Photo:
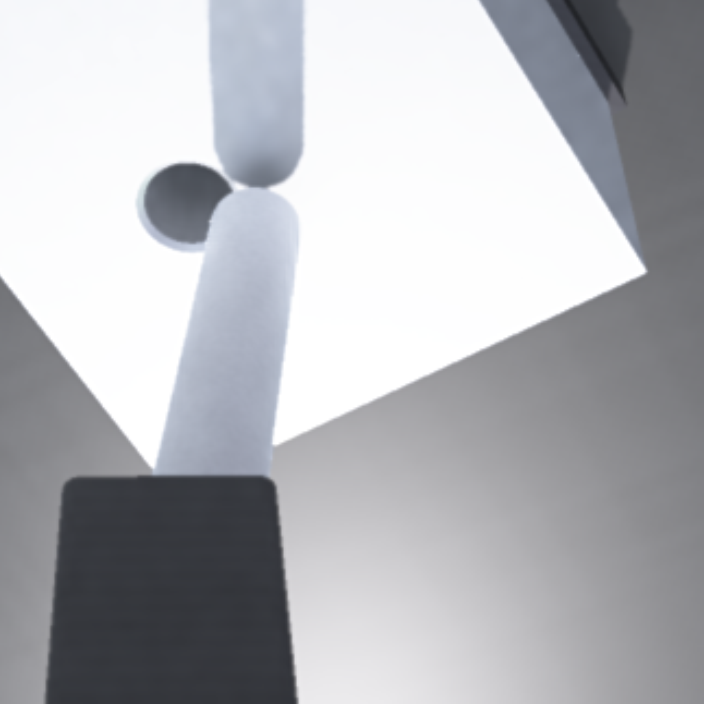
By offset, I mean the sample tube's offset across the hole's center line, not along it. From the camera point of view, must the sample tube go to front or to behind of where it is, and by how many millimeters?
To behind, 2 mm
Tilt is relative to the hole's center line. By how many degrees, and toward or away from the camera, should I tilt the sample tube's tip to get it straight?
2 degrees, toward the camera.
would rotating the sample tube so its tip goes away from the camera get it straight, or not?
no
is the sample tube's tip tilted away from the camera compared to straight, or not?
yes
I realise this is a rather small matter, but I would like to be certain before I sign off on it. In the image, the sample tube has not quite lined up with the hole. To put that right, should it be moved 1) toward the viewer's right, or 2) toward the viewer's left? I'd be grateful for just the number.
2
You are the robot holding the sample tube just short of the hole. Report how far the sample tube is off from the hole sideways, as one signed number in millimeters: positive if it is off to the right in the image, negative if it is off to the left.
+8 mm
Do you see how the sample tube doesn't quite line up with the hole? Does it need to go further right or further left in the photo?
It needs to go further left.
